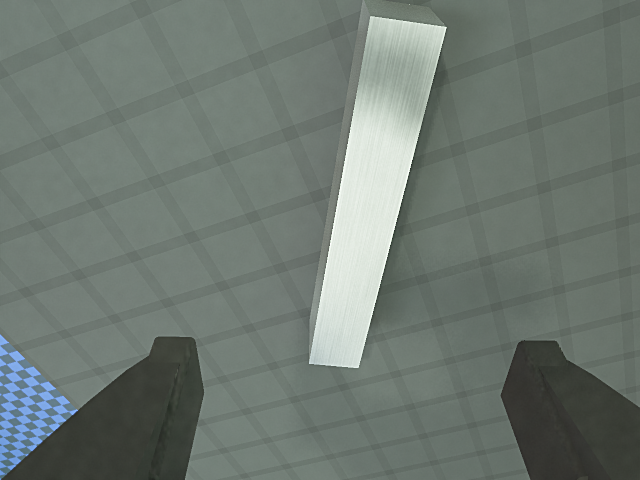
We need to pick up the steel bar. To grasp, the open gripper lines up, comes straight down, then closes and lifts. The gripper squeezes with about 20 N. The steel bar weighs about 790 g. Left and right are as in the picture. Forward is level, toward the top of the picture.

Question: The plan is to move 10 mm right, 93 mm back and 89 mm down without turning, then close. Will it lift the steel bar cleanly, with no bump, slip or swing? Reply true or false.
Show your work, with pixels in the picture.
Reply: Open fingertips: (281, 354) and (431, 355)
Their height above the table: 19 mm
Way in: clear.
The fingers overlap it by 11 mm from their tips.
Width at the pads: 22 mm
Once gripped, the pads press on it head-on.
Weight: about 790 g
Center of mass: (360, 210), 74 mm horizontally from the middle of where it's gripped
That's more twist than the pads can resist.
Answer: false
